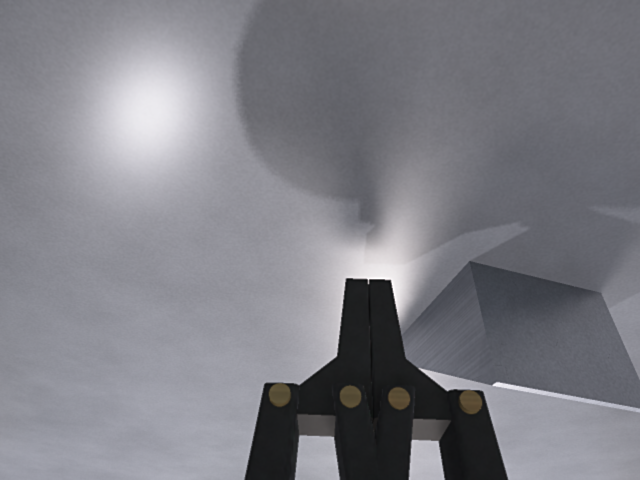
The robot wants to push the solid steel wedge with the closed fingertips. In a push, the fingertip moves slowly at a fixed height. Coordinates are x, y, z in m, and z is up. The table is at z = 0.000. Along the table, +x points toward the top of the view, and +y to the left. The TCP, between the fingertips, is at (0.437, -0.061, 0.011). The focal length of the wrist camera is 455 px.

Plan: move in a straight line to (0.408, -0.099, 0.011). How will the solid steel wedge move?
It slides, and turns counterclockwise by about 15° (seen from above).

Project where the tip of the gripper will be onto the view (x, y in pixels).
(477, 348)

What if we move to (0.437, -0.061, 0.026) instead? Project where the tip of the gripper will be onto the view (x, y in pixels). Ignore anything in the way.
(368, 345)

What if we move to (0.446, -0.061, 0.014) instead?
(369, 282)
